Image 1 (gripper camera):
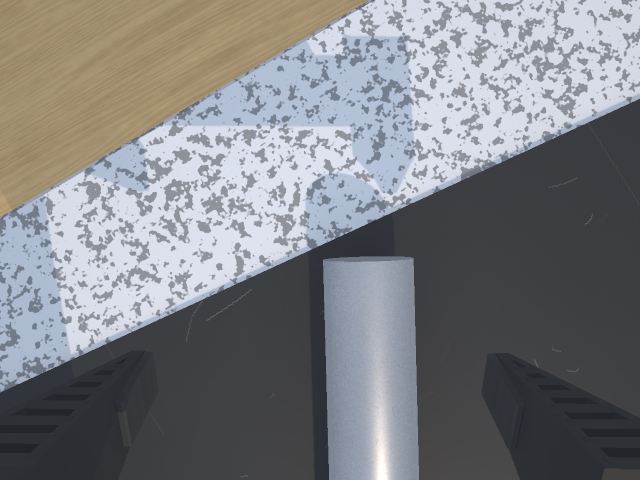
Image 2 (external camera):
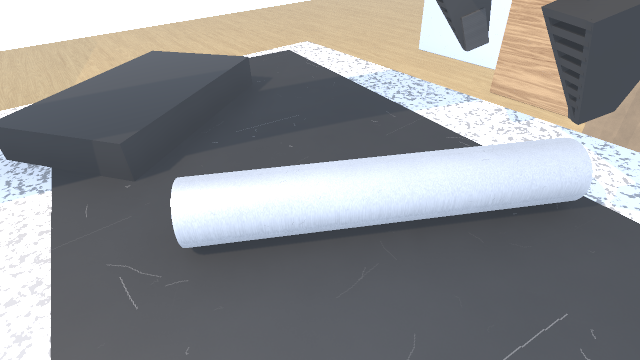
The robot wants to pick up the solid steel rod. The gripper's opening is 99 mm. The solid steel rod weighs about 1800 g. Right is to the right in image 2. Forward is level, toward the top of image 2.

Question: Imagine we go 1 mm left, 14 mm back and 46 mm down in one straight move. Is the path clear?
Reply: Yes
